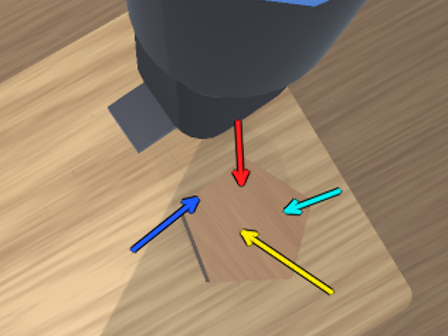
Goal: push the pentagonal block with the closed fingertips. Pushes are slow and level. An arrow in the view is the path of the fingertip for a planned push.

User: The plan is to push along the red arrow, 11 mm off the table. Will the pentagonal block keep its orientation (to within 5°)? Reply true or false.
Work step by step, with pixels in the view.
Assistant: The push goes from (237, 122) to (241, 183).
In the view, it goes mostly down.
The center of mass is at (244, 226).
The push's line passes through the center of mass.
Pushing down, through the center of mass, slides it with almost no turn.
Answer: true
